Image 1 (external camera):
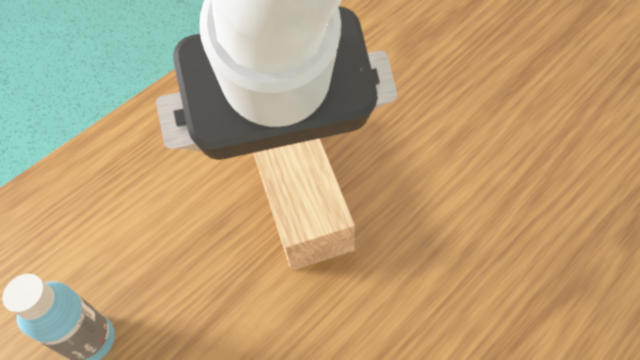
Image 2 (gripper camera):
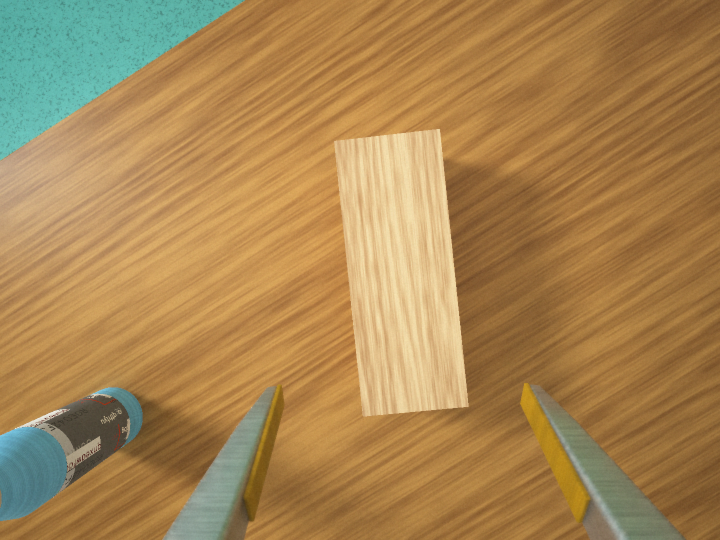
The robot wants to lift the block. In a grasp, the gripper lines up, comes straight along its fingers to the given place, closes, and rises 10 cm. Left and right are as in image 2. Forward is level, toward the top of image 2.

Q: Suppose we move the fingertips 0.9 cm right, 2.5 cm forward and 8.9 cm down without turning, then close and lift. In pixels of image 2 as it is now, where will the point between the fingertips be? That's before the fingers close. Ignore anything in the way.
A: (404, 300)

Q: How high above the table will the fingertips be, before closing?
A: 5.7 cm

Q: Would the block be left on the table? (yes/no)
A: yes

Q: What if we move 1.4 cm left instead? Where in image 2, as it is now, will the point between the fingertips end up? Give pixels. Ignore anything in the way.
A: (362, 393)

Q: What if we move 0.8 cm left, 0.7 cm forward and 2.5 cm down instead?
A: (377, 357)
